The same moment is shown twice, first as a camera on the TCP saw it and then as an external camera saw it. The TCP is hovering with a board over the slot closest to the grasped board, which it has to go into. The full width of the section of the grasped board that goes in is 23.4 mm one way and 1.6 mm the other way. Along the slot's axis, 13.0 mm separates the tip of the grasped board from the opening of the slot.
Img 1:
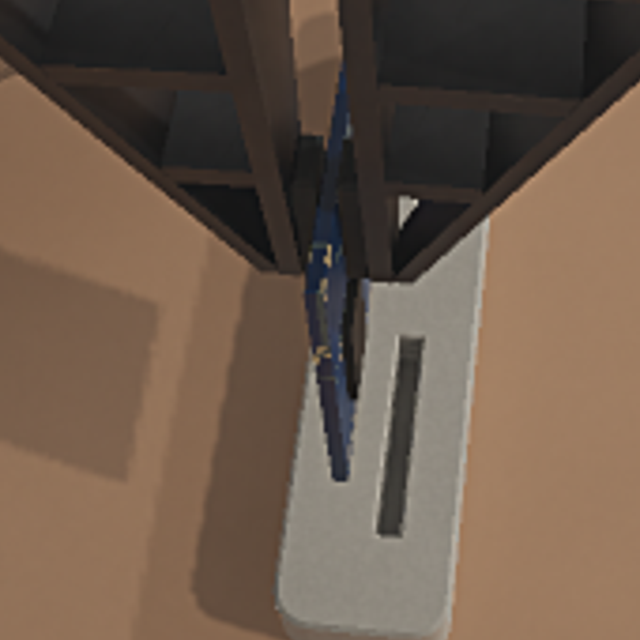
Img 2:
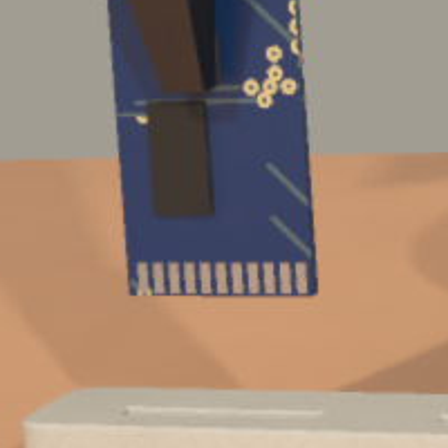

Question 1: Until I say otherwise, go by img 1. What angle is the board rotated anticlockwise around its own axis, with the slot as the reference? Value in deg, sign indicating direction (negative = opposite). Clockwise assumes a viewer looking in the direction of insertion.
1
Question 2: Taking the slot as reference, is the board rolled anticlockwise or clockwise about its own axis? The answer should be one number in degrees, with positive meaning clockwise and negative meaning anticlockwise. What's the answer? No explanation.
-1
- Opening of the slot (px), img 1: [399, 432]
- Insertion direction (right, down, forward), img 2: [0.07, 0.99, 0.11]
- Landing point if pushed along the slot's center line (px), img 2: [230, 403]
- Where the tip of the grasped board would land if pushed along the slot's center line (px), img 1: [359, 431]
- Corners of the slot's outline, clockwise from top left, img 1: [399, 335], [423, 337], [400, 536], [374, 534]
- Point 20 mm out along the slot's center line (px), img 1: [395, 348]
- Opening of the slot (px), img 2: [218, 412]
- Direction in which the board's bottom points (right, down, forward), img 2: [0.07, 0.99, 0.11]
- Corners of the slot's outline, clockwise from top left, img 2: [117, 413], [127, 407], [321, 412], [313, 418]
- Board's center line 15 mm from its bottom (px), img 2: [214, 169]
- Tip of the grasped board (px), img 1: [353, 378]
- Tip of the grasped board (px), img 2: [222, 295]
